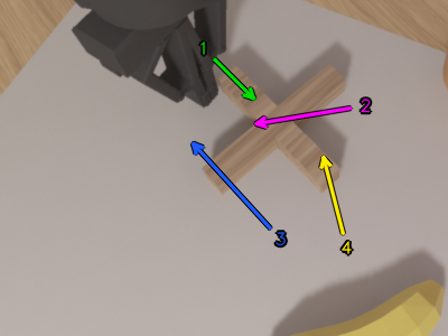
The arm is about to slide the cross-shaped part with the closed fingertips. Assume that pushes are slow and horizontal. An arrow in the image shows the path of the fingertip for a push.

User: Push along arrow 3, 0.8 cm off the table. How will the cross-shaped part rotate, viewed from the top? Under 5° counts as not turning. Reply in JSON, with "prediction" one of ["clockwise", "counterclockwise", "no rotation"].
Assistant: {"prediction": "clockwise"}
